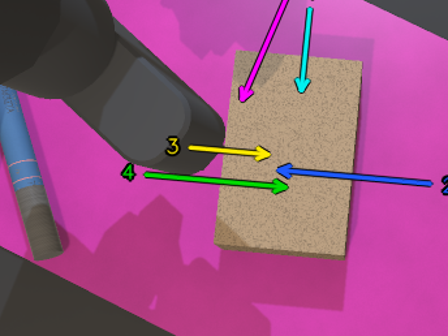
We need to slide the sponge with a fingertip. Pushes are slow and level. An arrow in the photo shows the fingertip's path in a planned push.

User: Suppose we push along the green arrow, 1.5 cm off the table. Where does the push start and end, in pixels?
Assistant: From (146, 174) to (285, 187)

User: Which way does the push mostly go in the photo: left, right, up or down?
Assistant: right

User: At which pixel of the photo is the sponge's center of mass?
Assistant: (291, 157)

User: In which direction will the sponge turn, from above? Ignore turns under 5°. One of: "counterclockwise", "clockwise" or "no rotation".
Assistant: counterclockwise
